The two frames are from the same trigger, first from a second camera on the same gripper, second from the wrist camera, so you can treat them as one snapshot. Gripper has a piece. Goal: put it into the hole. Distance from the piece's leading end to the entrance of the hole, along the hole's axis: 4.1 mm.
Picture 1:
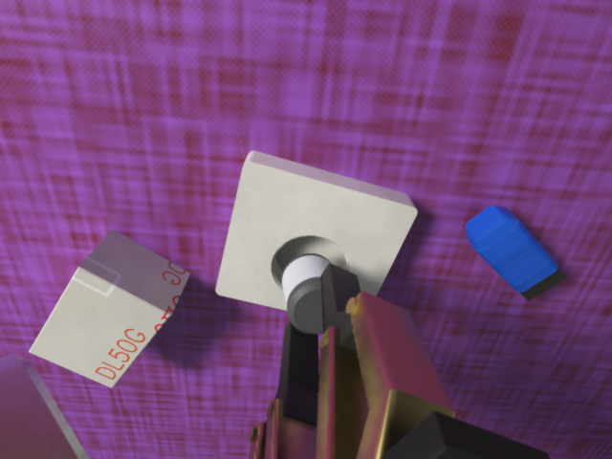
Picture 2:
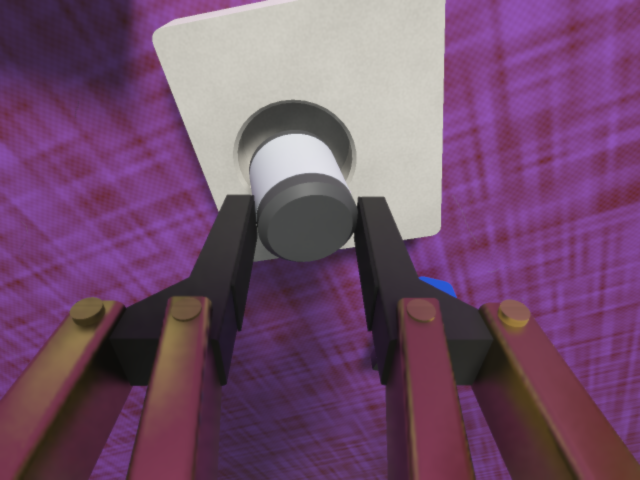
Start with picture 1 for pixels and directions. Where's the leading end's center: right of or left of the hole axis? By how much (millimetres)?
left, 1 mm

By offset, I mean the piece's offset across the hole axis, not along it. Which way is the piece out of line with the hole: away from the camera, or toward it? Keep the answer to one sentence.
It is out of line away from the camera.

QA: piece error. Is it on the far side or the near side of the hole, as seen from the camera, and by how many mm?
Far side, 1 mm

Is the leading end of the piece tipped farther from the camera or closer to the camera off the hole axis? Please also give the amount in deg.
farther, 8°

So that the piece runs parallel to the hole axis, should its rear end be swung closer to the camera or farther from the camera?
farther

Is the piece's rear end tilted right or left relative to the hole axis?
right

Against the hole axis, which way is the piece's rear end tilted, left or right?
right
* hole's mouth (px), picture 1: [310, 268]
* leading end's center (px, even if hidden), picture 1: [307, 275]
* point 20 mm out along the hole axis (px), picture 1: [310, 296]
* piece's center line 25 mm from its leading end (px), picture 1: [317, 305]
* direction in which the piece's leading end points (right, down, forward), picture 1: [-0.15, -0.37, 0.92]
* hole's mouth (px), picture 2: [295, 161]
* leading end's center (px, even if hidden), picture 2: [291, 166]
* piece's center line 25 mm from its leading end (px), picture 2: [307, 219]
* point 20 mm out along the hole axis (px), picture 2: [293, 196]
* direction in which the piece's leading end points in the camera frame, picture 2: [-0.21, -0.66, 0.72]
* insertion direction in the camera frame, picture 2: [-0.02, -0.61, 0.80]
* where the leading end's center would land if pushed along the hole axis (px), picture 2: [291, 159]
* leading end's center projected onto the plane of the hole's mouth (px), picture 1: [307, 270]

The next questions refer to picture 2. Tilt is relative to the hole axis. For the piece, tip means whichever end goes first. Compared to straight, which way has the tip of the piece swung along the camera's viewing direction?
Toward the camera

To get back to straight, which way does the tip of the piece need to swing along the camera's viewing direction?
Away from the camera
